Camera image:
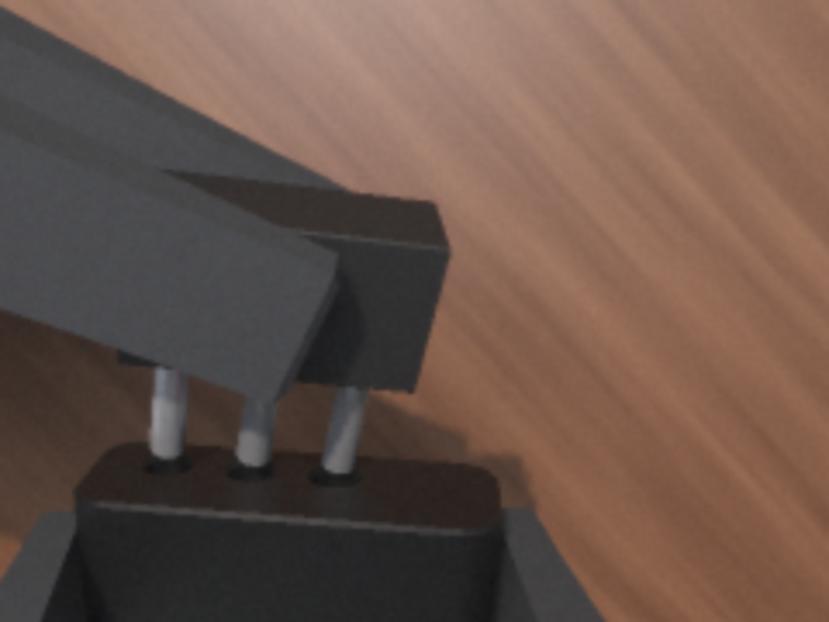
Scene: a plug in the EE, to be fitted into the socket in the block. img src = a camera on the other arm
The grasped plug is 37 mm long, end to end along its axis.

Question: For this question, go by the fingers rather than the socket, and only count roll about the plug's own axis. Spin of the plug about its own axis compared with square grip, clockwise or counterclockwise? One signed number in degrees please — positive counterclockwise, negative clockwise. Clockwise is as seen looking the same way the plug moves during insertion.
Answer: +8

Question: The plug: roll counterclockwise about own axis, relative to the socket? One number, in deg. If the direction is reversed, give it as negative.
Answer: +12
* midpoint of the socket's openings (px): (250, 469)
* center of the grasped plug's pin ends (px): (253, 455)
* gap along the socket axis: 2 mm
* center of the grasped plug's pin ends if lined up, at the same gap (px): (250, 455)

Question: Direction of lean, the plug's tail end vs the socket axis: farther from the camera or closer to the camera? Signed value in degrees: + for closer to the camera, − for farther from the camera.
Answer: +14
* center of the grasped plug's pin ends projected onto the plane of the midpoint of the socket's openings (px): (253, 470)
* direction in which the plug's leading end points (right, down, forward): [-0.13, 0.75, 0.64]

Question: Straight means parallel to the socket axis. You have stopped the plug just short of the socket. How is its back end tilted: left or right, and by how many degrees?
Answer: Right, 7°

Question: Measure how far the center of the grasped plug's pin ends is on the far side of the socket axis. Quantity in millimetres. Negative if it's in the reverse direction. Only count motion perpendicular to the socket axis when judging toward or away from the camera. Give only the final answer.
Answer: 0
